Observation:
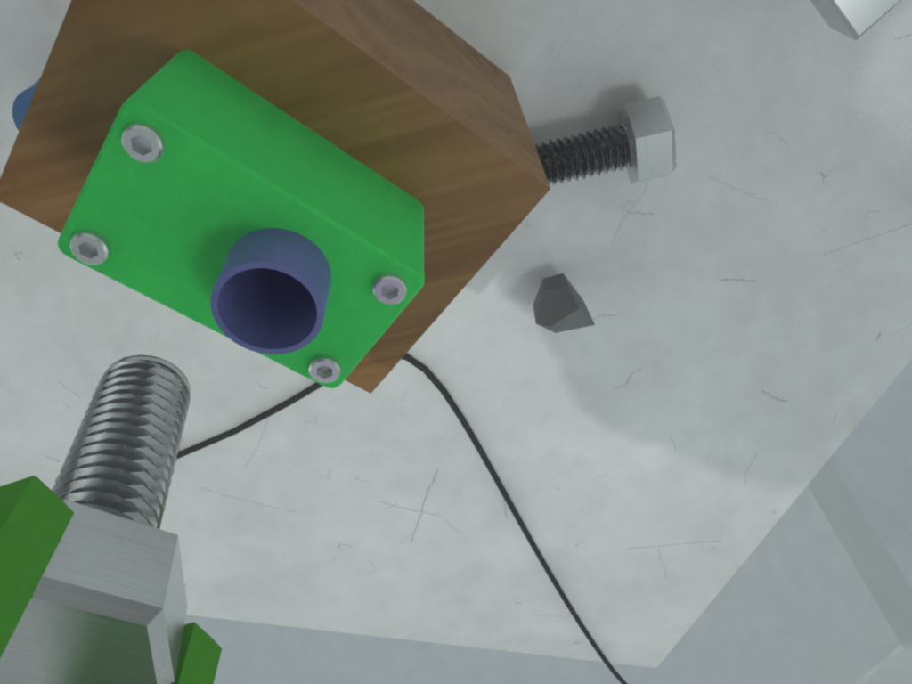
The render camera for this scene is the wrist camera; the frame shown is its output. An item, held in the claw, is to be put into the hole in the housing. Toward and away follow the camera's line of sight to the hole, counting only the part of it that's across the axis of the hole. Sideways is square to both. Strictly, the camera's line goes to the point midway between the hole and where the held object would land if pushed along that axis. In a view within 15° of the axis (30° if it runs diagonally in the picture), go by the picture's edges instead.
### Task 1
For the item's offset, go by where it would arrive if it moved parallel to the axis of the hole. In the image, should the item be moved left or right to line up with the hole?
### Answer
Right

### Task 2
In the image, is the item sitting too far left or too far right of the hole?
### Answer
Left

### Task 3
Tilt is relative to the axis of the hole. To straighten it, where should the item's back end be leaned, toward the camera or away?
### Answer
It should be leaned away from the camera.

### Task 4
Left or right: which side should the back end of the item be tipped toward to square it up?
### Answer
Left

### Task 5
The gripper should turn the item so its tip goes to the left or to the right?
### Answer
So the tip goes to the right.

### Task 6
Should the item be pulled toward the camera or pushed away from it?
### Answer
pulled

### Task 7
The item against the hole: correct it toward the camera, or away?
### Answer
toward the camera

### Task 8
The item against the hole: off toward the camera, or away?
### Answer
away
